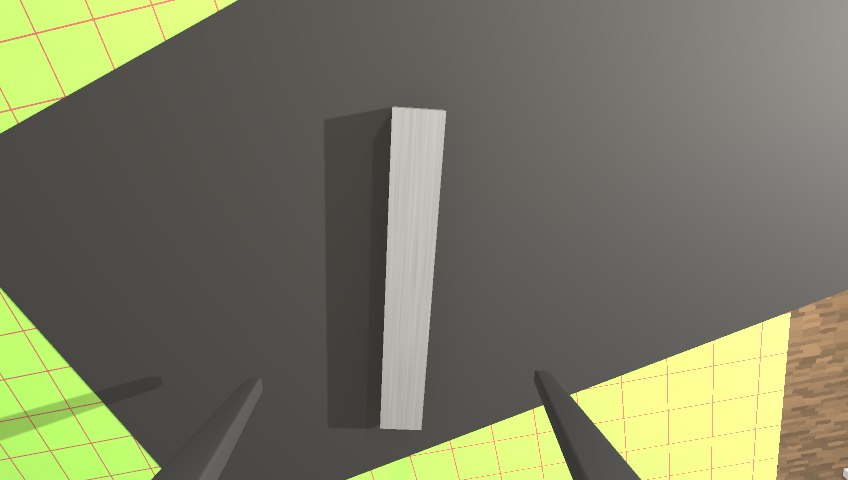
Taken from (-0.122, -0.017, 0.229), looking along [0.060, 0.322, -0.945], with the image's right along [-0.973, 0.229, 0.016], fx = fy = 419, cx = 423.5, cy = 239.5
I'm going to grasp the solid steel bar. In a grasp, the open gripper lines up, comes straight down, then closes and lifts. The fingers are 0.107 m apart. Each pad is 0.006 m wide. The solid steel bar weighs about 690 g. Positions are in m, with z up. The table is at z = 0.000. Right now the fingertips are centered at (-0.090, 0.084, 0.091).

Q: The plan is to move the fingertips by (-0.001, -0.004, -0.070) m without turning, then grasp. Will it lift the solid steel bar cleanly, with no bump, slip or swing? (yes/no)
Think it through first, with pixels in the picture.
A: Open fingertips: (305, 293) and (501, 288)
Their height above the table: 0.021 m
Way in: clear.
Between the pads: nothing. They close 0.003 m short of it.
Answer: no

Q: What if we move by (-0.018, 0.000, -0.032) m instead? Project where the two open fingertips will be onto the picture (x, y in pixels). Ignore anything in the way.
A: (323, 330) and (554, 324)

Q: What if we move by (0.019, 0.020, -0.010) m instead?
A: (245, 415) and (491, 408)

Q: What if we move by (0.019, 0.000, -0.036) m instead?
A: (251, 342) and (475, 335)

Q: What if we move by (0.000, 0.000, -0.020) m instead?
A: (278, 353) and (522, 347)

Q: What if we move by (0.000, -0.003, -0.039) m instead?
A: (288, 326) and (512, 320)
